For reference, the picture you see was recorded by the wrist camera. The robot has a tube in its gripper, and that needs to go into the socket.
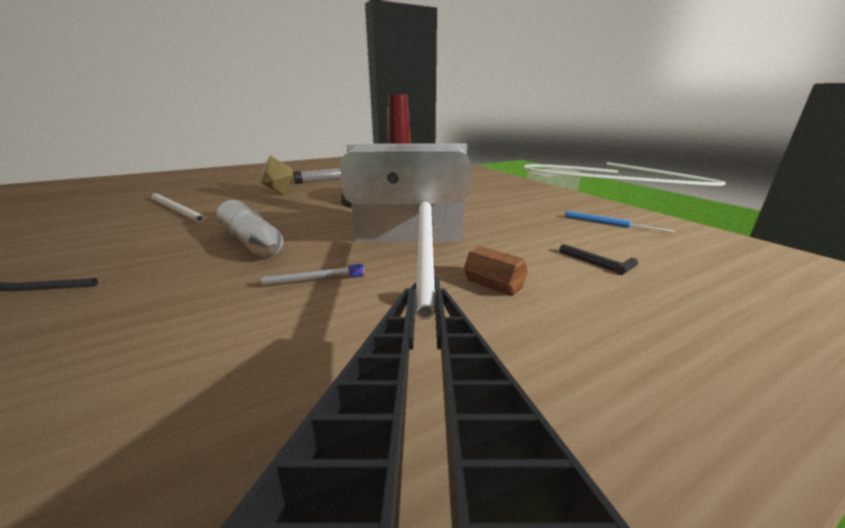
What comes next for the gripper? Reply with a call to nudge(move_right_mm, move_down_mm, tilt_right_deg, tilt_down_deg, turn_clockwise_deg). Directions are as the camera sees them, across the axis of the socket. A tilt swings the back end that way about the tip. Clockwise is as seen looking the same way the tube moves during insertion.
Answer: nudge(-22.6, -20.8, 1, -2, 0)
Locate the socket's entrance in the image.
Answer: (392, 178)
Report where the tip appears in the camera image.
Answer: (425, 207)
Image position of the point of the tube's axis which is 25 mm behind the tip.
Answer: (425, 219)
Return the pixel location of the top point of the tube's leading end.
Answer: (425, 202)
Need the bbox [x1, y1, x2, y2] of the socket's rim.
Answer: [386, 172, 398, 184]
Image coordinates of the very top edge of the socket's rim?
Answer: (392, 172)
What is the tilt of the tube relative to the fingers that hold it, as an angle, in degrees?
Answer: 7
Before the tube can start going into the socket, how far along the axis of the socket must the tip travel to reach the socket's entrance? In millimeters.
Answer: Can't tell exactly when looking along the axis: roughly 0 to 15 mm. A side view would help.
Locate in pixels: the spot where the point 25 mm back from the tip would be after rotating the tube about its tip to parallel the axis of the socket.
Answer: (425, 218)
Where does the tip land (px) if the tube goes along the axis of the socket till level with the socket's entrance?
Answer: (425, 206)
